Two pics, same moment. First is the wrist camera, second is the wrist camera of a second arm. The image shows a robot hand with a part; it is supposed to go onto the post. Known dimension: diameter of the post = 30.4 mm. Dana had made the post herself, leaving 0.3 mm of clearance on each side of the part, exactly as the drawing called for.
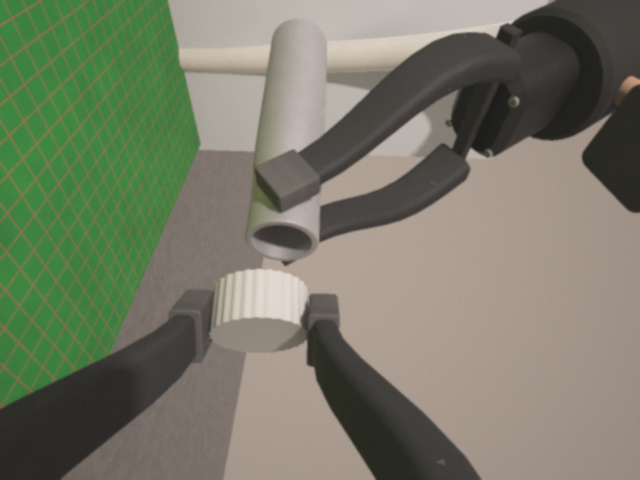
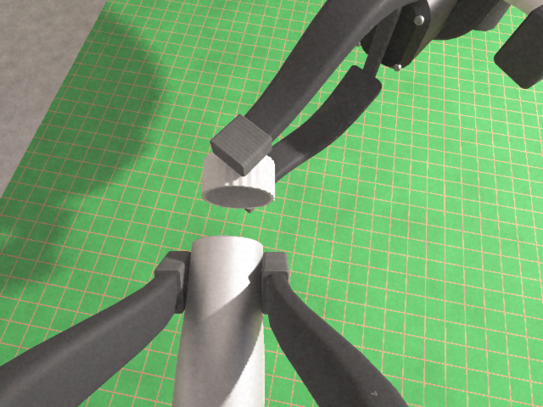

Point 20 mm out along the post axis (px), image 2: [230, 202]
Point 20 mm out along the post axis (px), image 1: [278, 286]
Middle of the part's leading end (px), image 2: [238, 198]
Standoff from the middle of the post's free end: 24.2 mm
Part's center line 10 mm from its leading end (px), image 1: [260, 317]
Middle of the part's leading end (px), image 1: [261, 291]
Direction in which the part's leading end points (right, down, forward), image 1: [-0.04, -0.83, 0.55]
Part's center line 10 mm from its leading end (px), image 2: [238, 178]
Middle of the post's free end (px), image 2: [227, 245]

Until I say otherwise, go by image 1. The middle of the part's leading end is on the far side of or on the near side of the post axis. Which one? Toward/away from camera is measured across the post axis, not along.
Near side

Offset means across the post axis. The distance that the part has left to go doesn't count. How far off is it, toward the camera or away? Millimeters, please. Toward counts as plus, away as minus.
+2.2 mm

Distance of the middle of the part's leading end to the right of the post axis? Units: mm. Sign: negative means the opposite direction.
-6.0
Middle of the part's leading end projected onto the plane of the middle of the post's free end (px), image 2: [235, 248]
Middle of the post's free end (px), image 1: [281, 242]
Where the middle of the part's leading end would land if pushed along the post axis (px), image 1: [267, 238]

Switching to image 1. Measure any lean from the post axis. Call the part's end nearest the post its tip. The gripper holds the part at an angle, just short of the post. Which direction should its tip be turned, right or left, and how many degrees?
Right, 4 degrees

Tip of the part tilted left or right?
Left
